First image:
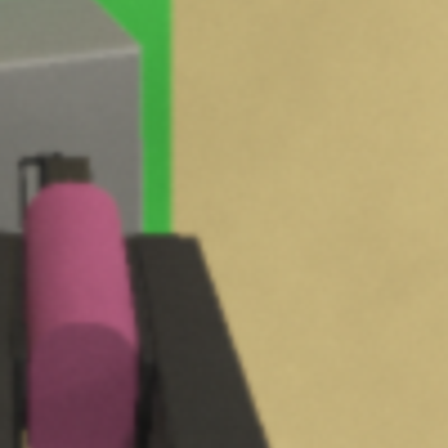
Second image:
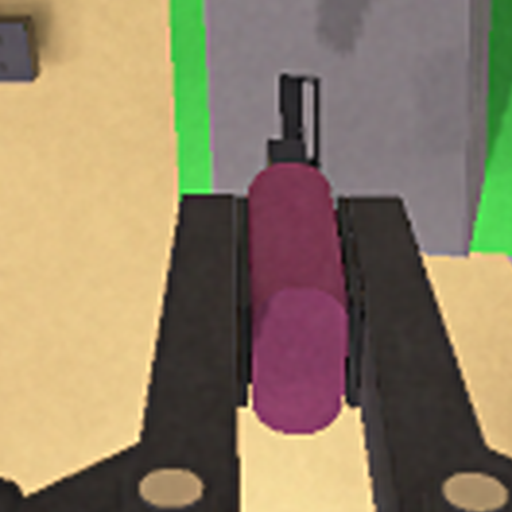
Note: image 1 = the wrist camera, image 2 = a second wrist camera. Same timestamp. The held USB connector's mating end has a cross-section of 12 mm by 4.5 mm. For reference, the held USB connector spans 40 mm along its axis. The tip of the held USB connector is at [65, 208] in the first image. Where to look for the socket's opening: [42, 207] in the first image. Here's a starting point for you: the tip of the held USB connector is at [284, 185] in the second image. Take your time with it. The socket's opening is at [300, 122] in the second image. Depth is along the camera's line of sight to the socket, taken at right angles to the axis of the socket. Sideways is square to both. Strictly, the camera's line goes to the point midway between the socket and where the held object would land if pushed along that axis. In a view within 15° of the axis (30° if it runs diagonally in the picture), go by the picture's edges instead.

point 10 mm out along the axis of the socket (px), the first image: [67, 244]
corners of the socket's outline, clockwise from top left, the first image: [18, 157], [62, 152], [65, 255], [22, 261]
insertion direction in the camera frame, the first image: [-0.23, -0.36, 0.90]
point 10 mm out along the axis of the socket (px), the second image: [283, 156]
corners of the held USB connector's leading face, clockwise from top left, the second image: [266, 137], [305, 138], [302, 231], [264, 230]
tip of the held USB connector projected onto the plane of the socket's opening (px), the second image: [300, 152]
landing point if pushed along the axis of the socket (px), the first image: [41, 174]
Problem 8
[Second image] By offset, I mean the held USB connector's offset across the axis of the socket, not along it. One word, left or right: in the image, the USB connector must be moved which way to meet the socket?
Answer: left
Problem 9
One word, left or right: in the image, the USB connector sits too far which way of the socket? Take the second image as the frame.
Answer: right
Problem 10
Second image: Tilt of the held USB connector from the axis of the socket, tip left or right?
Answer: left
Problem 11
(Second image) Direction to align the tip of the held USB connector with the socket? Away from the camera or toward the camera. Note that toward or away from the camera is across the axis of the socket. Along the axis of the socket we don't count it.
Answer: toward
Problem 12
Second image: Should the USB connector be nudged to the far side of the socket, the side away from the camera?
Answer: No
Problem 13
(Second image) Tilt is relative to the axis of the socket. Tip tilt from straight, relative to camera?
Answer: 6° away from the camera.
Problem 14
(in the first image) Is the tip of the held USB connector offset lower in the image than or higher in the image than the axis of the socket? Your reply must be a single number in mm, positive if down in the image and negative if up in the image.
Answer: -4
